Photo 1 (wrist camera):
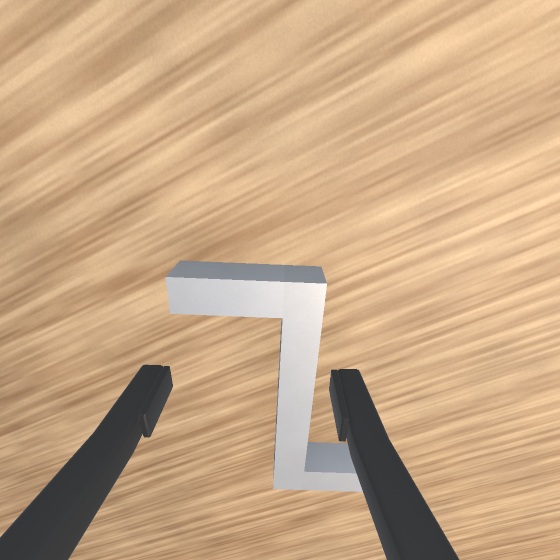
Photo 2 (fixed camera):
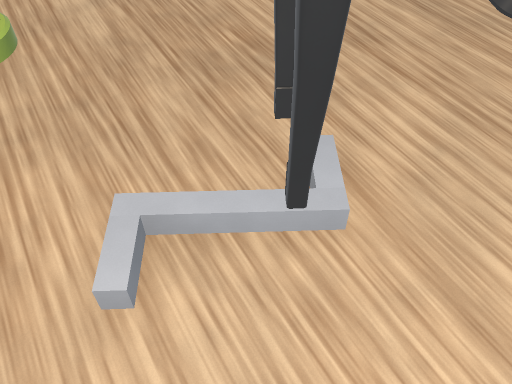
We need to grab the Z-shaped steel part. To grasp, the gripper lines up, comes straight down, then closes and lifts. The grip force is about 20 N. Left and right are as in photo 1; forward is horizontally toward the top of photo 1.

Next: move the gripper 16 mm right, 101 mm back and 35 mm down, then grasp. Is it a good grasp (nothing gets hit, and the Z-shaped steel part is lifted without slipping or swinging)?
No.

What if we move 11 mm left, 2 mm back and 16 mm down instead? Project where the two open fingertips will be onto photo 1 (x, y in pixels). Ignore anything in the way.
(160, 353) and (299, 356)
